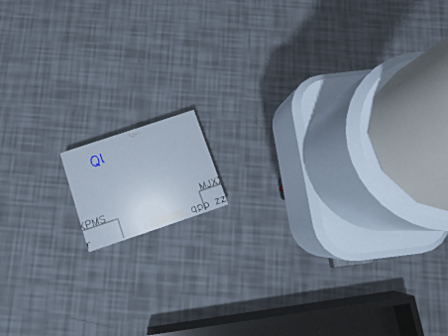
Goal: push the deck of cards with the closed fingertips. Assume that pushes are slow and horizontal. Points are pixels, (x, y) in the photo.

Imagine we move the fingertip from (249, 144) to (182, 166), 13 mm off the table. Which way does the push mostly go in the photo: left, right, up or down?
left

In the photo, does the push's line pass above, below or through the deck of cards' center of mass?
Through it

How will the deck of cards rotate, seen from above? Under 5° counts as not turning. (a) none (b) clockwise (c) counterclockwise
a
